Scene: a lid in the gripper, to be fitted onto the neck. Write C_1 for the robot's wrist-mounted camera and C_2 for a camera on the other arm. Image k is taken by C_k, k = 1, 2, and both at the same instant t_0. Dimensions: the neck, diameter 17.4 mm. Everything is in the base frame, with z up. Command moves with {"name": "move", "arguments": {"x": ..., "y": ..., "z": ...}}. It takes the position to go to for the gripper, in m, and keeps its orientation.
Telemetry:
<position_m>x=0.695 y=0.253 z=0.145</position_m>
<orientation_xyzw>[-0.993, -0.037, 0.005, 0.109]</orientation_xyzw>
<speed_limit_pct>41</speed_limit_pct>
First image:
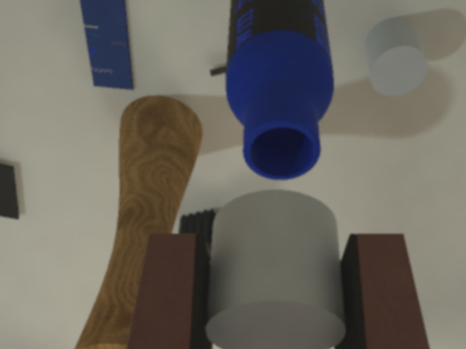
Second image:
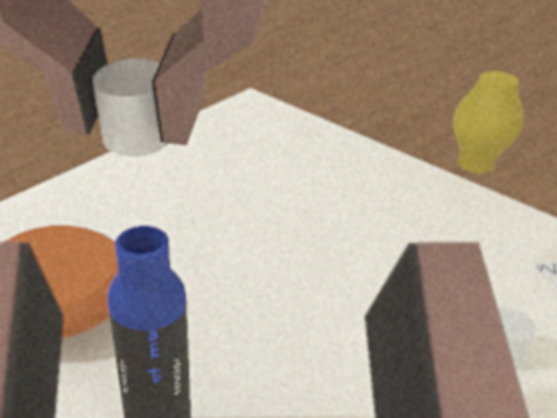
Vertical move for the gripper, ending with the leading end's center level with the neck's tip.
{"name": "move", "arguments": {"x": 0.695, "y": 0.253, "z": 0.114}}
